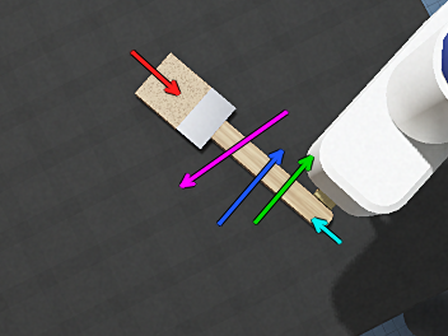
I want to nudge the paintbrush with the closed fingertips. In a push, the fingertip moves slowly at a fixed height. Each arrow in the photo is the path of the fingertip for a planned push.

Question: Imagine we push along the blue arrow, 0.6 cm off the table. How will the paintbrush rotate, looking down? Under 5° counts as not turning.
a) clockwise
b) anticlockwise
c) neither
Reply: b
